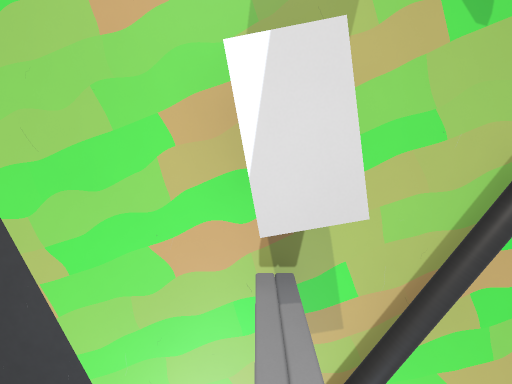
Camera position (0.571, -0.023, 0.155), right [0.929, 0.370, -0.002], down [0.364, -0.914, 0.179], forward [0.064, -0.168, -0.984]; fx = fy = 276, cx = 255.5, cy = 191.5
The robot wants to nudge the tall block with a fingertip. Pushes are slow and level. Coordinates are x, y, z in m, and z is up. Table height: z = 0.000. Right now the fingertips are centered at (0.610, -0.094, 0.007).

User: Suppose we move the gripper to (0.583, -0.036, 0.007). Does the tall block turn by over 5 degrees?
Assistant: Yes

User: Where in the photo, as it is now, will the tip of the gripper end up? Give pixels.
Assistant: (268, 171)

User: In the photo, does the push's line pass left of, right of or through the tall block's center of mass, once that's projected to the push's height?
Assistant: Left of it

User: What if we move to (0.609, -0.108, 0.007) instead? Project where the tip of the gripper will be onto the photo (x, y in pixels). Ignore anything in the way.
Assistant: (264, 301)
